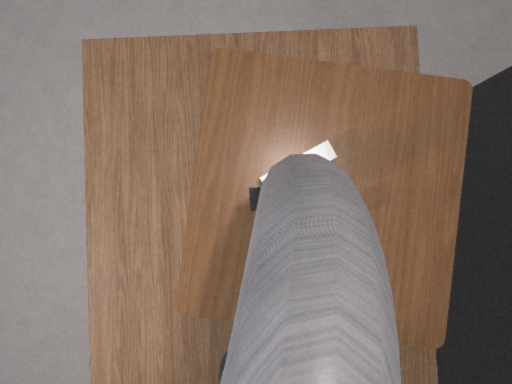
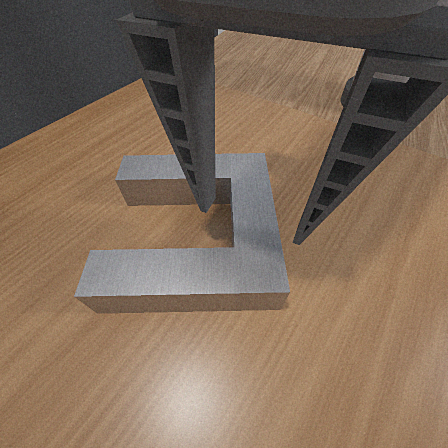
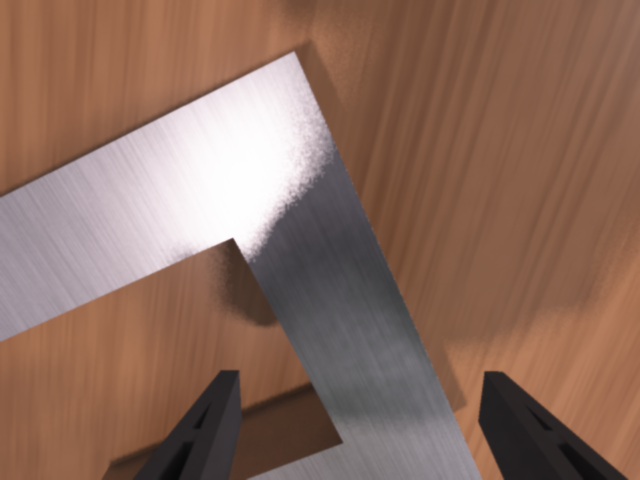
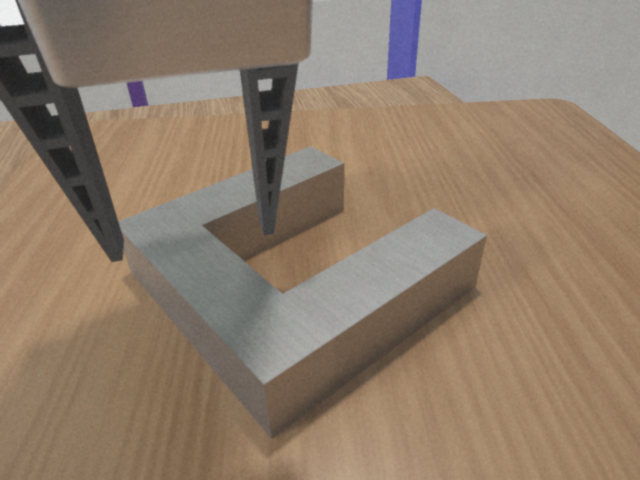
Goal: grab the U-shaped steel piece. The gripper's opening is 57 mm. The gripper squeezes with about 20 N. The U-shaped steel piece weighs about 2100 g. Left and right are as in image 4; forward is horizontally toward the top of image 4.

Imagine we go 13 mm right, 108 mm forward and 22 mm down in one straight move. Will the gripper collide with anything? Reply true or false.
true
